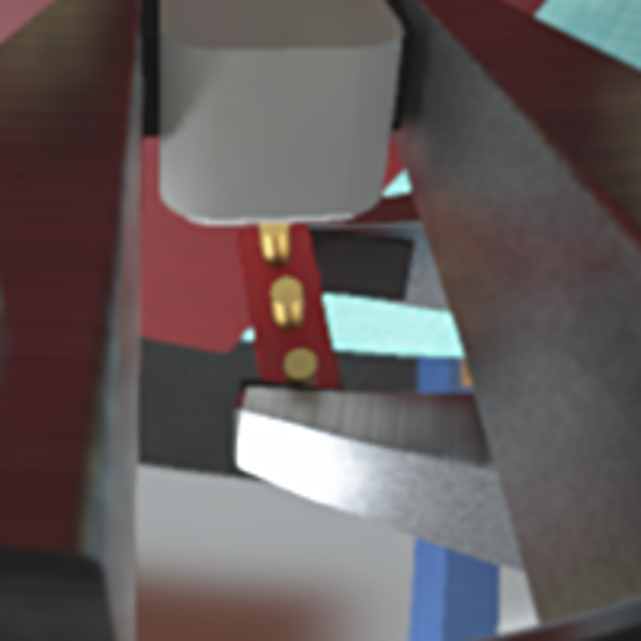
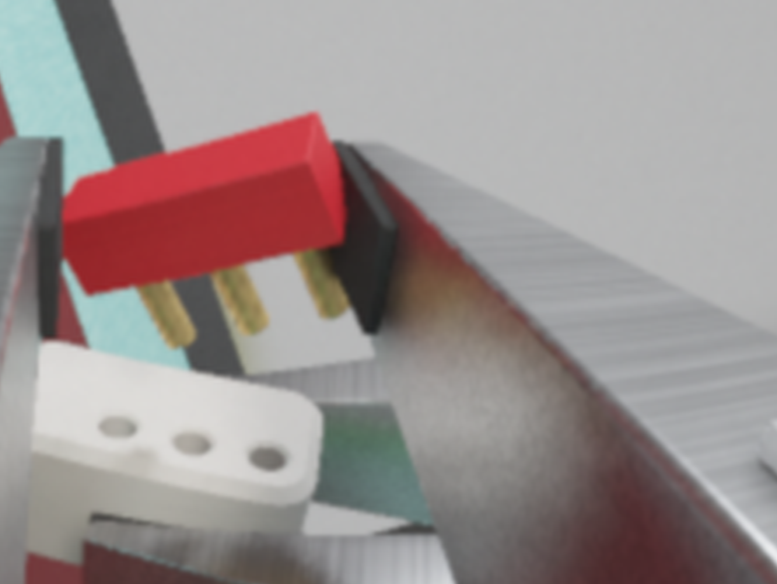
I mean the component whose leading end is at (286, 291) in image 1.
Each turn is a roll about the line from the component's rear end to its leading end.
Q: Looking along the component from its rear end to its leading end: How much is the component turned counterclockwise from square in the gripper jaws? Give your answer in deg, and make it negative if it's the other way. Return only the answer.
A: -19
